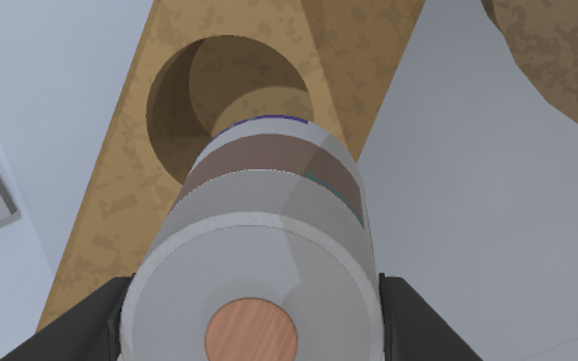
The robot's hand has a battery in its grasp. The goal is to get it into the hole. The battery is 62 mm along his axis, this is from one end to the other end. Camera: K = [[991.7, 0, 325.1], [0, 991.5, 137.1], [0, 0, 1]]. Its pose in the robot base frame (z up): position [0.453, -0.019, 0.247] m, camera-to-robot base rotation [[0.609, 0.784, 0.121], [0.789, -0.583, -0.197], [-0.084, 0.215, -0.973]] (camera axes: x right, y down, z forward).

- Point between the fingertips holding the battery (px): [259, 292]
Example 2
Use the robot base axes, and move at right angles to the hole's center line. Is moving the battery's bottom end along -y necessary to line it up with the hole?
Yes
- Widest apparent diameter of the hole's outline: 171 px
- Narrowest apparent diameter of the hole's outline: 163 px
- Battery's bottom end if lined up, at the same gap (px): [213, 137]
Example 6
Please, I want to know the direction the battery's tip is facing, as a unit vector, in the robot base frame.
[-0.05, -0.07, -1.00]
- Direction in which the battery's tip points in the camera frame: [0.00, -0.22, 0.98]
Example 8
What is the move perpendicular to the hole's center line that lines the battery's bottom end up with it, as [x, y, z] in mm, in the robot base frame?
[-16.4, -1.6, 0.0]
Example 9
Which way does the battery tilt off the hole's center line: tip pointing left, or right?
Left
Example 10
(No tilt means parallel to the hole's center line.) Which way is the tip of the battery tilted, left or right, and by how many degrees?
Left, 5 degrees
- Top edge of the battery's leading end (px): [274, 114]
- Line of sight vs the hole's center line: 15°
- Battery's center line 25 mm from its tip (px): [268, 245]
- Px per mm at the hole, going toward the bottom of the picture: 5.0
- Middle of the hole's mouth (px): [229, 119]
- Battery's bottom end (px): [275, 201]
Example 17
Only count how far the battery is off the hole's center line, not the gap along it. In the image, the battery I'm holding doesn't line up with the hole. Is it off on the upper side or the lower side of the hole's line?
lower
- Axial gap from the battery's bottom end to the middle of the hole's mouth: 15.9 mm
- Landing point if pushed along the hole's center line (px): [286, 179]
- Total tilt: 5°
